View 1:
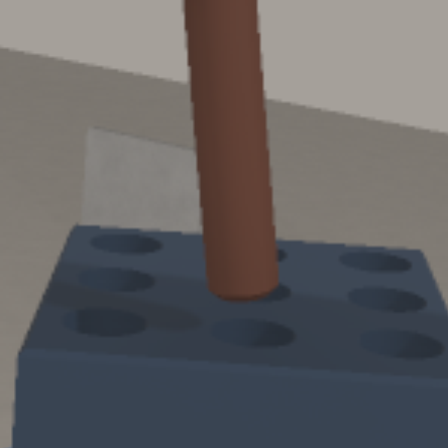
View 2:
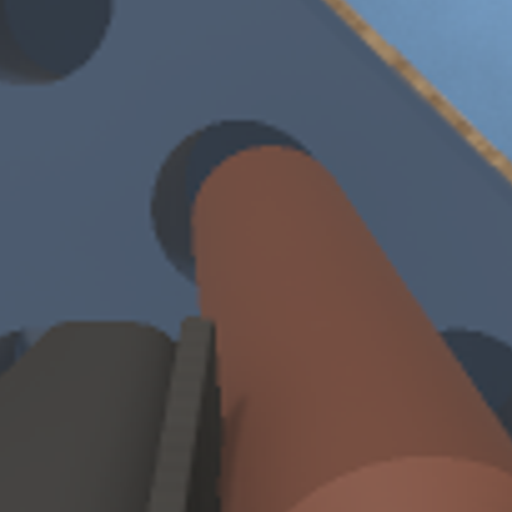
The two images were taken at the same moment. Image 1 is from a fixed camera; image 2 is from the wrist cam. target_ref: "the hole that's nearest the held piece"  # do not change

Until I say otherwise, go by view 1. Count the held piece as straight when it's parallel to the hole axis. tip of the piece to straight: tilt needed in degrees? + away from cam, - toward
-3°
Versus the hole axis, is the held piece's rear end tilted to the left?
Yes
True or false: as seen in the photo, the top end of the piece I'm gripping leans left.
True
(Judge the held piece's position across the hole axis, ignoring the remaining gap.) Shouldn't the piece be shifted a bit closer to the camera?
No
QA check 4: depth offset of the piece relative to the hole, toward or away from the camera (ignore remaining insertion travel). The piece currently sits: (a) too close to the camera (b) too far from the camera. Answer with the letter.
a
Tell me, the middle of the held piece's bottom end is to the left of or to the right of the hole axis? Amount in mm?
3 mm left
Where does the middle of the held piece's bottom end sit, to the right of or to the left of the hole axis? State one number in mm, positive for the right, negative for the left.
-3
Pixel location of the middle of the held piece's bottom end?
(243, 292)
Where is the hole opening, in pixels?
(252, 332)
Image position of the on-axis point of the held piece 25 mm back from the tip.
(235, 184)
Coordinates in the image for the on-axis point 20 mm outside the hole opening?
(259, 246)
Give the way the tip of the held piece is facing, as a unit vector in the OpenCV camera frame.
[0.08, 0.99, 0.15]
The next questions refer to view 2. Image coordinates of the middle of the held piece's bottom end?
(269, 219)
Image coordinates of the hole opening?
(240, 209)
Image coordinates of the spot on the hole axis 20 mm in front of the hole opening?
(220, 234)
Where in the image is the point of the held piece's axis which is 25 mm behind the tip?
(289, 276)
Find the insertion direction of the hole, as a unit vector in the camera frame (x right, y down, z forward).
[0.00, 0.01, 1.00]
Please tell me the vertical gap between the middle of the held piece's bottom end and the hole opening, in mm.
10
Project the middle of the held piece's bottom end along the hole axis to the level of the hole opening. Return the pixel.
(275, 207)
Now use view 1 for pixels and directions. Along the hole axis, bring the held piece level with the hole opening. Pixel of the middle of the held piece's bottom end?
(240, 336)
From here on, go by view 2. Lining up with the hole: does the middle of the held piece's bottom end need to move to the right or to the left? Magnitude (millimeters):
4 mm left
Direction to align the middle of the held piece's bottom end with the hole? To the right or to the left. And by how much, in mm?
4 mm left
